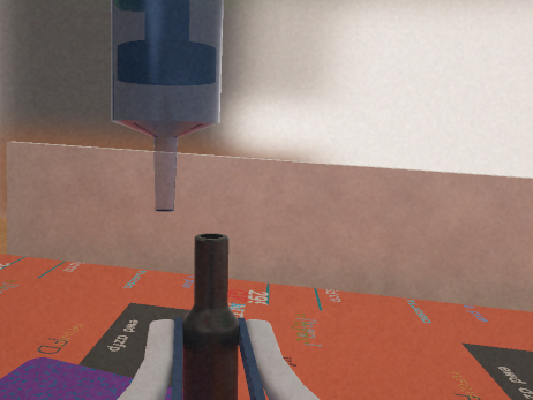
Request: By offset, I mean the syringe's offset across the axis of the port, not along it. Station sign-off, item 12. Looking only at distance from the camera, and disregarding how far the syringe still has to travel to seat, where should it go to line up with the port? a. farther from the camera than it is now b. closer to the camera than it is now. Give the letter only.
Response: a

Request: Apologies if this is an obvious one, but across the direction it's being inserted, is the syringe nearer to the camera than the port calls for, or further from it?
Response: nearer

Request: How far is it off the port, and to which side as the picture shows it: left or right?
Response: 10.3 mm to the left

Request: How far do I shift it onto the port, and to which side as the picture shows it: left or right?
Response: 10.3 mm to the right
